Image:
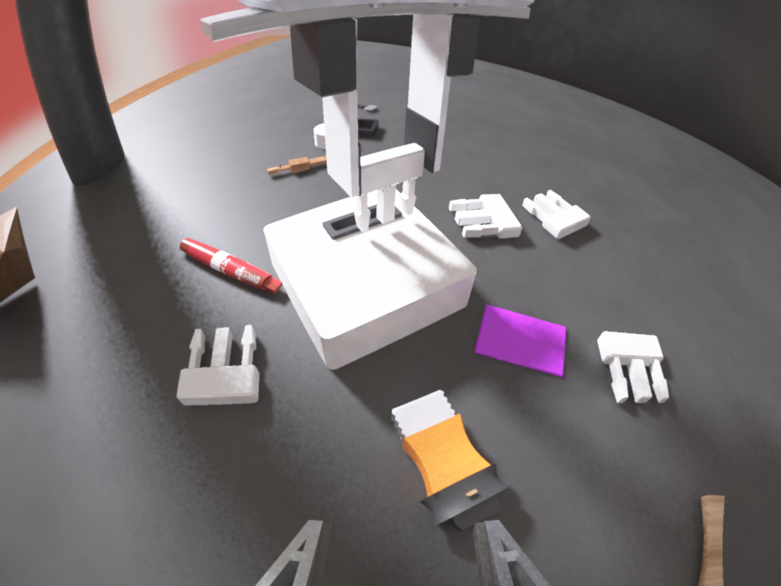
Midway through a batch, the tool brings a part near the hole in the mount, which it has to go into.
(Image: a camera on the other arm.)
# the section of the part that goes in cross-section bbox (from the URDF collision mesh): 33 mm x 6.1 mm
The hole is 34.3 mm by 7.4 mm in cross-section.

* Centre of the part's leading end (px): [385, 219]
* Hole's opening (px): [362, 217]
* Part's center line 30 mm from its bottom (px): [387, 168]
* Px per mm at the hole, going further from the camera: 1.2
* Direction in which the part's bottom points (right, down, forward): [-0.03, 0.65, 0.76]
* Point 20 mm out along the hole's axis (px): [362, 184]
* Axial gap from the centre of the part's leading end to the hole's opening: 2.8 mm
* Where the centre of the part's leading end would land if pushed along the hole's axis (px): [385, 223]
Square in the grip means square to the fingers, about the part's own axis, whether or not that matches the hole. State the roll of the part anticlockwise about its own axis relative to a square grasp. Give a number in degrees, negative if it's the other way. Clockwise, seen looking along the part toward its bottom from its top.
0
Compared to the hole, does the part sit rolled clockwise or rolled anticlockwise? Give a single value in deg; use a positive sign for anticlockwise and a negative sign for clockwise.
2
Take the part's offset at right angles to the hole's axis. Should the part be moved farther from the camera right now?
Yes
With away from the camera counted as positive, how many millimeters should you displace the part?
5.6 mm
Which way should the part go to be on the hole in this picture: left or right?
left
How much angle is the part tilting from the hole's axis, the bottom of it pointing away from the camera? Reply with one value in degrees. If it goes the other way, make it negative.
0
